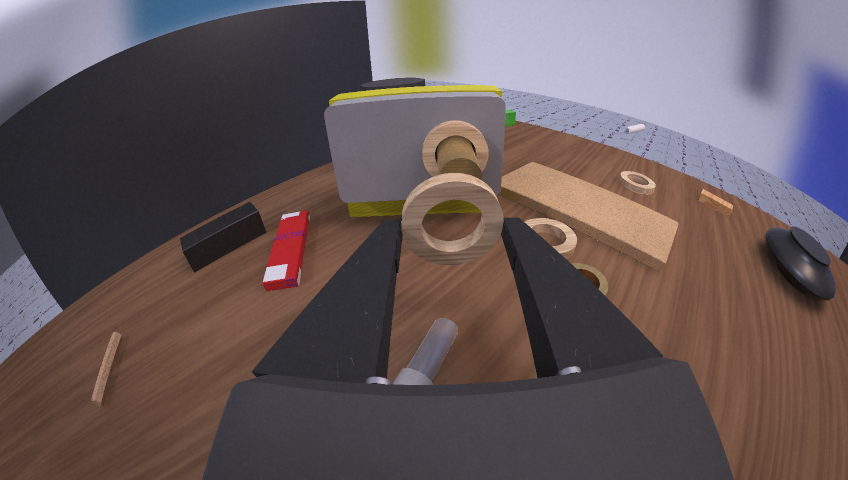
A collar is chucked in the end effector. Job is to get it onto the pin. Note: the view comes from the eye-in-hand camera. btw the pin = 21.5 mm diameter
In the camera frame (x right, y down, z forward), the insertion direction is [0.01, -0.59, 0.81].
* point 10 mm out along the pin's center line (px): (462, 187)
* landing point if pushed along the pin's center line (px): (447, 179)
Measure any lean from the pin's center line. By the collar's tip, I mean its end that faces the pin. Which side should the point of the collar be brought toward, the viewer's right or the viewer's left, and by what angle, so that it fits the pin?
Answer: The viewer's right, 3°
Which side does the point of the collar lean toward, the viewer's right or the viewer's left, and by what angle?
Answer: The viewer's left, 3°
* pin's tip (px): (460, 178)
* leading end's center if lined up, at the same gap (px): (468, 215)
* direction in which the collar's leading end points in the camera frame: [-0.04, -0.62, 0.79]
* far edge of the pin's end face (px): (463, 197)
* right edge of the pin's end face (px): (482, 175)
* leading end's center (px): (451, 216)
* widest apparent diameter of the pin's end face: 44 px
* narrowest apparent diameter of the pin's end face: 39 px
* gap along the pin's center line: 34.4 mm
